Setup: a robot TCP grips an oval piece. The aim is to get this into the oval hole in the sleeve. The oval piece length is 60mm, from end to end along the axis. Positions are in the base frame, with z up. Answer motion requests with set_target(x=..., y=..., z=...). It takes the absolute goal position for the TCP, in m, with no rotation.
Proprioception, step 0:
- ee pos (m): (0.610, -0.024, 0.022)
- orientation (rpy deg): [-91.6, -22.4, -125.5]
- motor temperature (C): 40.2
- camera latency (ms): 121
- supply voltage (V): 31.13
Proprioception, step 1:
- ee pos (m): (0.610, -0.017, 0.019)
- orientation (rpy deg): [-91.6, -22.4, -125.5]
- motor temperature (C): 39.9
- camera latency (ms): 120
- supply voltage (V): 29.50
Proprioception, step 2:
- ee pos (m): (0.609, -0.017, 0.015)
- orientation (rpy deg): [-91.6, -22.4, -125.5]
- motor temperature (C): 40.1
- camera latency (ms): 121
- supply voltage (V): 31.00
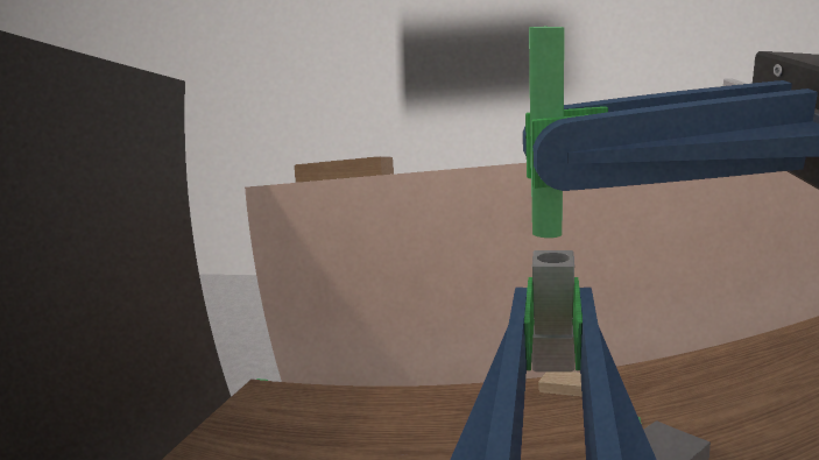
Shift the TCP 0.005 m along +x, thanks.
set_target(x=0.614, y=-0.017, z=0.015)

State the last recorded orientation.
[-91.6, -22.4, -125.5]
